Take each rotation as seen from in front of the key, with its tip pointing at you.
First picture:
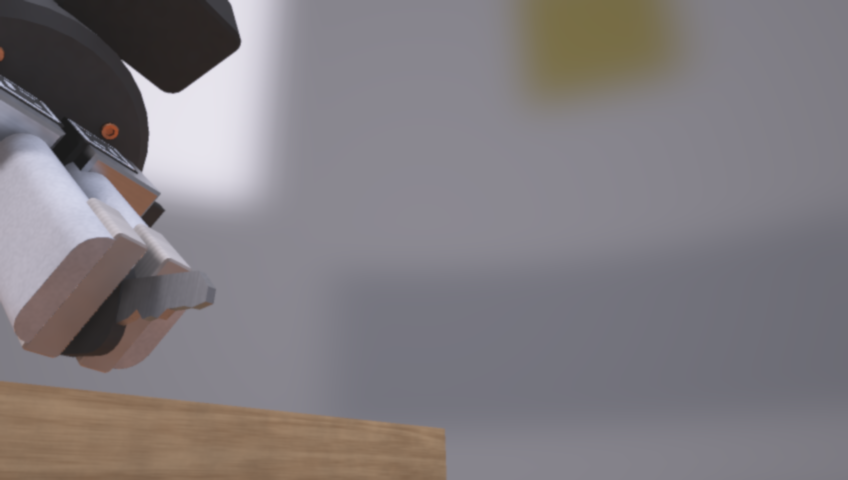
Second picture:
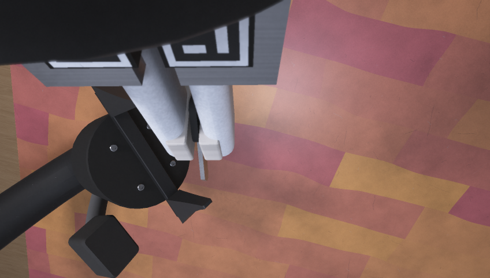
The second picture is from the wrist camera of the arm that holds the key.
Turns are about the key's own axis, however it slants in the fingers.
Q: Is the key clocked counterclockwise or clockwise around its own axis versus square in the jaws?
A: counterclockwise
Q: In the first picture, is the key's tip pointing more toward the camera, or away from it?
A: toward
